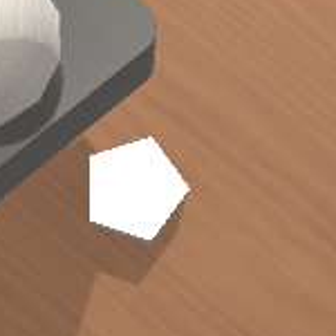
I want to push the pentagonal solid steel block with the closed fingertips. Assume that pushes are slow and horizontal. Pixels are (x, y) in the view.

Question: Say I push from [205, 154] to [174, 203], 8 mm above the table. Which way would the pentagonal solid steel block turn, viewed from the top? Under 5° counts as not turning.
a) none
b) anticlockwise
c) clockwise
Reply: c
